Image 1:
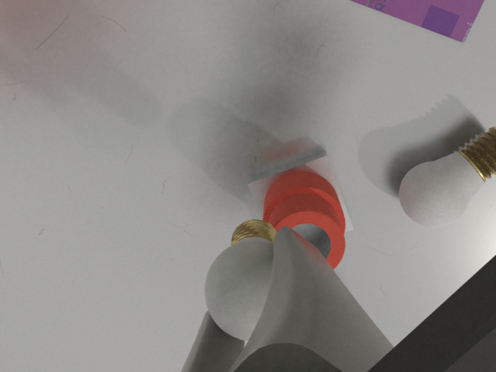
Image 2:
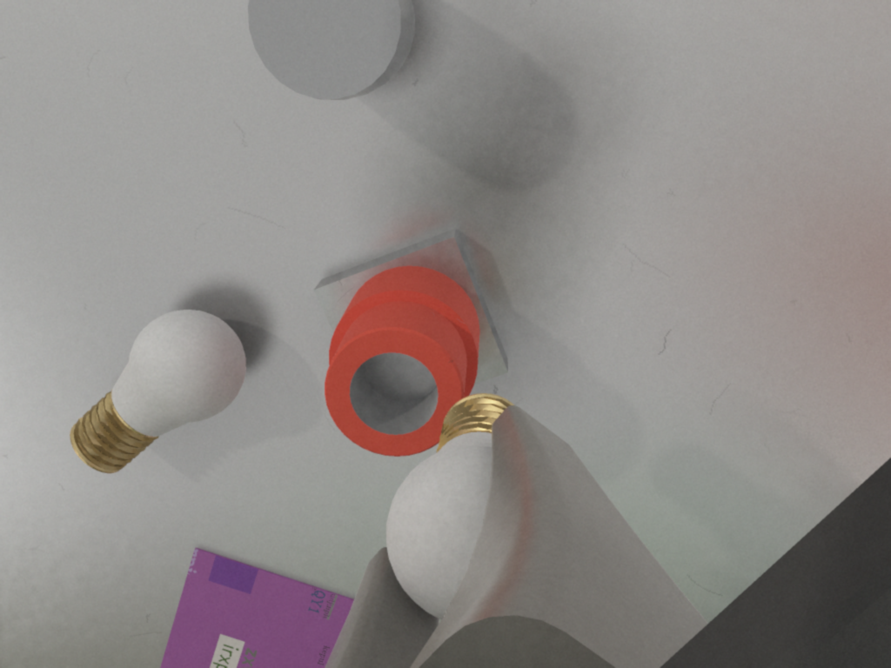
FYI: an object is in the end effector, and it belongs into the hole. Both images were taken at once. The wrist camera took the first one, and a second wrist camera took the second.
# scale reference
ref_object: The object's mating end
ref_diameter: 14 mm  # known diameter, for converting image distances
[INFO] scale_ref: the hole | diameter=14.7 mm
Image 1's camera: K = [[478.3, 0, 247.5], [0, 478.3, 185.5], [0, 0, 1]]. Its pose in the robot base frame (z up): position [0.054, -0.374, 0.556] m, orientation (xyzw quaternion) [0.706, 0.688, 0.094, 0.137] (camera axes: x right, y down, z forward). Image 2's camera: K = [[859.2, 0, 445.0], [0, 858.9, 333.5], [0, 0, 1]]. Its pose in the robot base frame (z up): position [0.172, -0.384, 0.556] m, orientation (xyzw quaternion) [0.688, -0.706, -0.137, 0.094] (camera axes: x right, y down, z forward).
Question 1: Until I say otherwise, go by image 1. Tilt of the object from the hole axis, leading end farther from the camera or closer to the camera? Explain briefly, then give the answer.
If it were straight, the object would be seen about 25° from end-on
It's seen about 23° from end-on
Its rear end leans 25 - 23 = 2° closer to the camera, so its leading end points farther from the camera
So: Farther
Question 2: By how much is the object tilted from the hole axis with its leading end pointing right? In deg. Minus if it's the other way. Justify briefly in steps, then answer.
Leading end at (255,240)
30 mm back along its center line: (253,292)
If it were straight, that would be at (249,296)
The difference has a component of 4.4 px right
At about 4.35 px/mm, that's 4.4 / 4.35 = 1.0 mm
Its rear end leans asin(1.0 / 30) = 2° that way, so its leading end points left
So: -2
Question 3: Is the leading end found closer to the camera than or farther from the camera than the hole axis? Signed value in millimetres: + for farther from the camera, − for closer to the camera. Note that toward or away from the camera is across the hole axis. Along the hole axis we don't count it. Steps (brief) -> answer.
Image 1: leading end at (255,240), hole at (306,246)
Image 2: leading end at (484,430), hole at (393,394)
Let g be the gap along the axis, d the offset away from image 1's camera, and s the offset to the right in image 1
s ≈ -15.0 mm
In image 1 it looks -3.3 mm out along the axis: 0.44 g + 0.89 d + 0.1 s = -3.3
In image 2 it looks 1.5 mm out along the axis: 0.4 g - 0.87 d + 0.29 s = 1.5
Solving: g = 4.9 mm, d = -4.5 mm
So: -4.5
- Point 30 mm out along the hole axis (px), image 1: (313,301)
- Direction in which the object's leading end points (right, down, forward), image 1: [0.02, -0.28, 0.96]
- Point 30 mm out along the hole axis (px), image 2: (367,482)
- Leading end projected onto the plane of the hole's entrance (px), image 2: (485,417)
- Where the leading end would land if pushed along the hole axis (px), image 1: (255,233)
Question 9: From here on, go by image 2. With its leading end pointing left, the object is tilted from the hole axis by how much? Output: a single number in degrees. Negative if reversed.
-1
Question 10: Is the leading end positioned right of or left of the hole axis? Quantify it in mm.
15.6 mm right
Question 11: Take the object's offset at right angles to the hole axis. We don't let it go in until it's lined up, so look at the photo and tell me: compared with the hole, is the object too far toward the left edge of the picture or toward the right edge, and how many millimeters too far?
Toward the right edge, 15.6 mm
